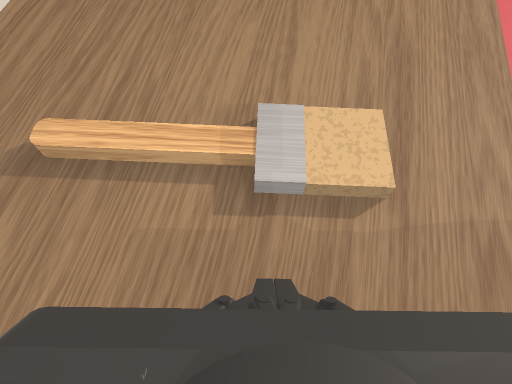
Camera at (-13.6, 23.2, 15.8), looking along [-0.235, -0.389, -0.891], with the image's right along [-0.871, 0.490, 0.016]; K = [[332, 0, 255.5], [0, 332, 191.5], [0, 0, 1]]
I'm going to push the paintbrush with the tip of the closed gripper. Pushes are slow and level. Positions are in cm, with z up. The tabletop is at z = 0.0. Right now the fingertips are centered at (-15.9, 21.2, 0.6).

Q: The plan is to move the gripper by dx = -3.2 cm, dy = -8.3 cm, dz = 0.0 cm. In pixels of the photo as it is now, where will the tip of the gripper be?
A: (246, 130)

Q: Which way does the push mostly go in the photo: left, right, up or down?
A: up

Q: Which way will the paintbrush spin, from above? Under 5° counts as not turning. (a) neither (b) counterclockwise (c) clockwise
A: a
